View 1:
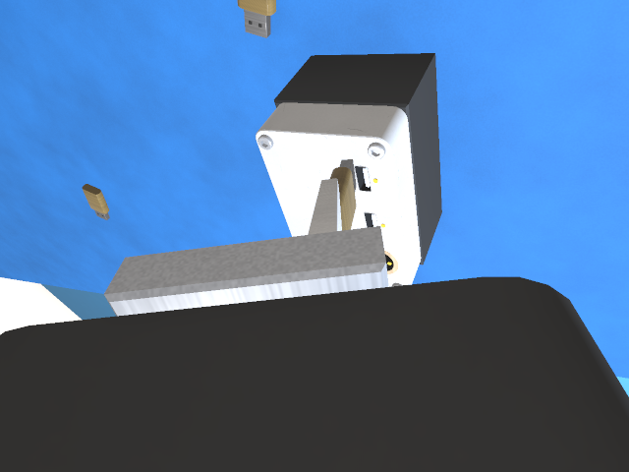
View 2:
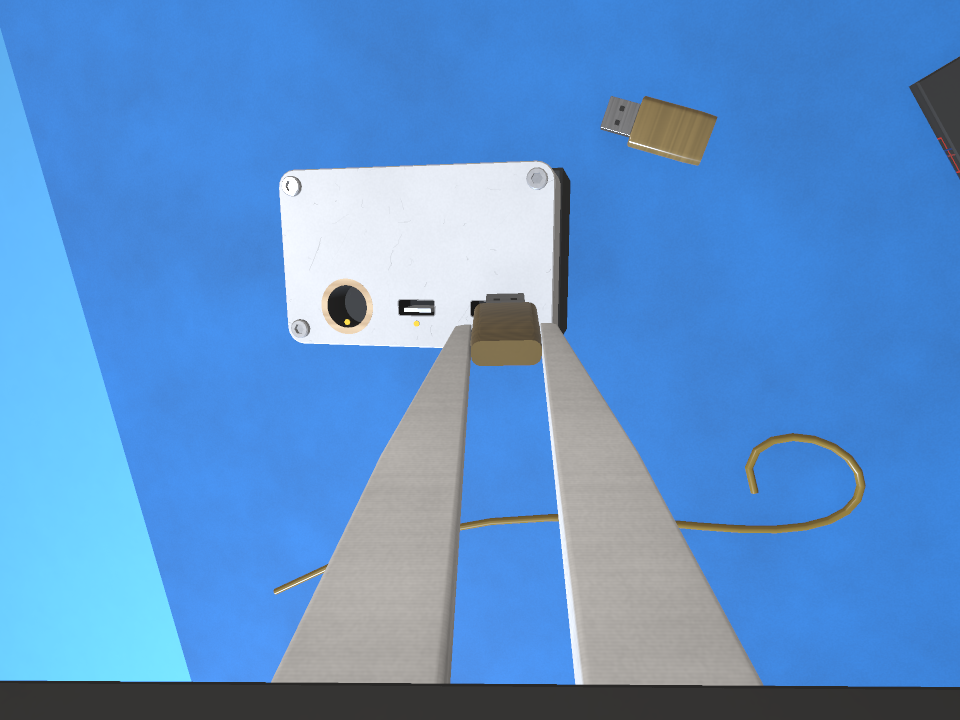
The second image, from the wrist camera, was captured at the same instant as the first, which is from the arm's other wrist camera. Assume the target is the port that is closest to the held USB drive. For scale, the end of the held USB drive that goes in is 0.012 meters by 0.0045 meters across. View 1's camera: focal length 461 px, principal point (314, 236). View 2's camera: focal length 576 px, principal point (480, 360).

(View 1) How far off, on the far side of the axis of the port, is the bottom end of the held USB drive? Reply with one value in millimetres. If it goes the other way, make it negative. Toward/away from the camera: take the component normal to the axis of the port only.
-3

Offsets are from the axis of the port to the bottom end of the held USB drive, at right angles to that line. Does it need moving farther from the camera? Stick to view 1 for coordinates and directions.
Yes.

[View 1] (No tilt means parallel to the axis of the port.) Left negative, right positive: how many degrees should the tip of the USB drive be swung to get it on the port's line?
7.4°

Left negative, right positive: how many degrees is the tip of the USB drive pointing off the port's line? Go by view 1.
-7.4°

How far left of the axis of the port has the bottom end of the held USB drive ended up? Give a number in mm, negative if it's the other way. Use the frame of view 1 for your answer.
6

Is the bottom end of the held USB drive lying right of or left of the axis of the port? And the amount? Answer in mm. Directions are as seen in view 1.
6 mm left

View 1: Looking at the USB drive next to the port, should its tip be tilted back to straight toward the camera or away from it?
Its tip should be tilted back toward the camera.

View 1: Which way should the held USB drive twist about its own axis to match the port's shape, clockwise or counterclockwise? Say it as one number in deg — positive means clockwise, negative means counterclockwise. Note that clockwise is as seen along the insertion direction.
0.0

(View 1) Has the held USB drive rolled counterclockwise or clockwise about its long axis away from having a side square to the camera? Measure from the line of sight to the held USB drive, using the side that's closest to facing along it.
counterclockwise
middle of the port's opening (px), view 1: (363, 179)
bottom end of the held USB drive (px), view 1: (349, 173)
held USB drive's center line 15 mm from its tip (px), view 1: (343, 193)
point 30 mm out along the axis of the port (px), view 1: (334, 231)
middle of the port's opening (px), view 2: (489, 309)
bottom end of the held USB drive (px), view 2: (505, 300)
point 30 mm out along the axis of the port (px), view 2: (468, 319)
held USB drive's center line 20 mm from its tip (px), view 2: (505, 323)
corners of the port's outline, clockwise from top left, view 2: (471, 301), (508, 301), (508, 317), (471, 316)
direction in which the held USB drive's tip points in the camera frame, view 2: [0.03, -0.43, 0.90]
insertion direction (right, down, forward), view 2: [0.22, -0.18, 0.96]
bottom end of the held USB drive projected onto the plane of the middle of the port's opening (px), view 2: (507, 298)
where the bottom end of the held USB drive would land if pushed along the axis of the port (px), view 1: (352, 166)
